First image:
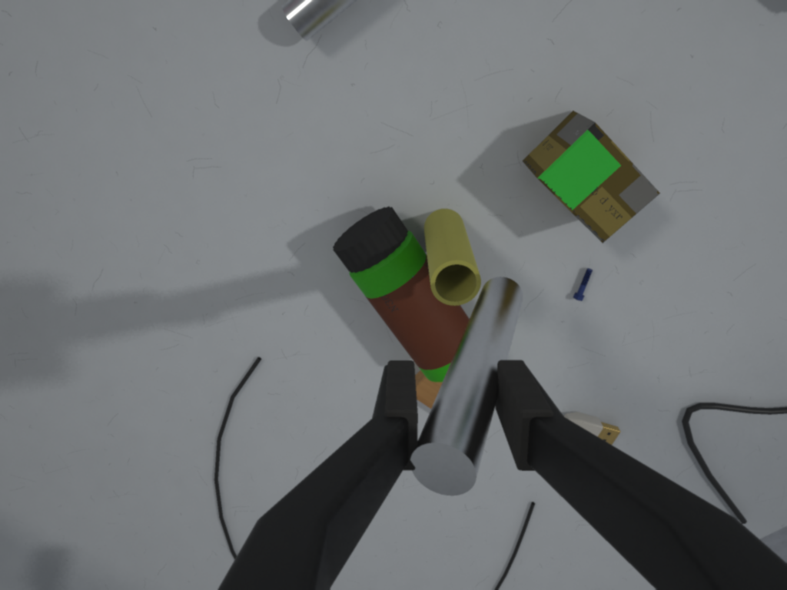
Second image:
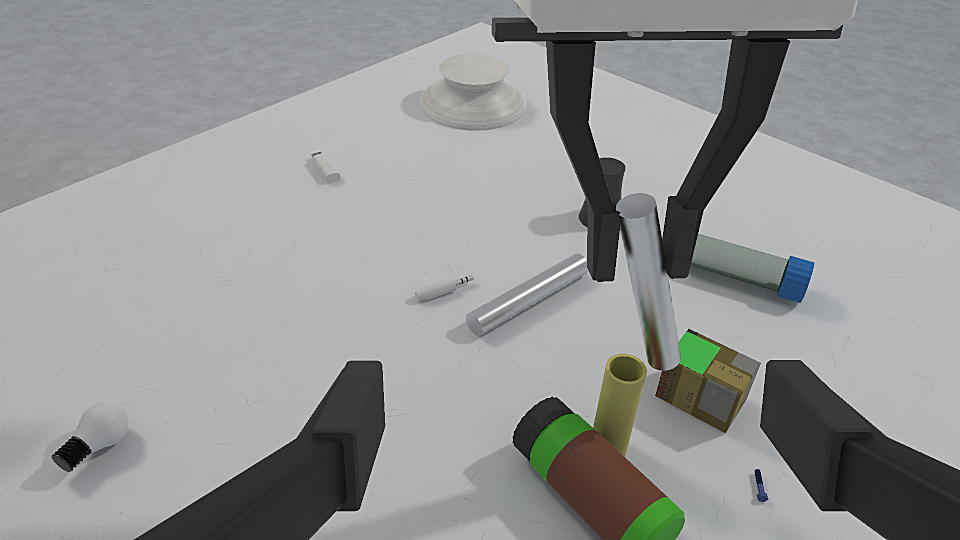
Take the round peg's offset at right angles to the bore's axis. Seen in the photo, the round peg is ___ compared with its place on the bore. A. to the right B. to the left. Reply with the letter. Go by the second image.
A
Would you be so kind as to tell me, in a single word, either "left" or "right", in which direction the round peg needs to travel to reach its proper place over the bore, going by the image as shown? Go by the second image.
left
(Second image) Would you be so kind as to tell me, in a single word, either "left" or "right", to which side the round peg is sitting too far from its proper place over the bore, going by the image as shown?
right
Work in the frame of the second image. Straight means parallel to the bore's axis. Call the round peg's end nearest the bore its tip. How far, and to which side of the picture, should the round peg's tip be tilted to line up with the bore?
16° to the left
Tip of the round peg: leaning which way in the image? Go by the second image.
Right
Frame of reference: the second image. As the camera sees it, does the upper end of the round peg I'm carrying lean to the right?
No
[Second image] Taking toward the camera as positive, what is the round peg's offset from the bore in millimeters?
-6 mm
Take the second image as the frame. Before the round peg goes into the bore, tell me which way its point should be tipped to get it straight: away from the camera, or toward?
Toward
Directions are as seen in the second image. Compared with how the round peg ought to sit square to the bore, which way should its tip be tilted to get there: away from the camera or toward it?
Toward it
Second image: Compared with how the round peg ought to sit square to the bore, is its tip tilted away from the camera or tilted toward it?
Away from the camera
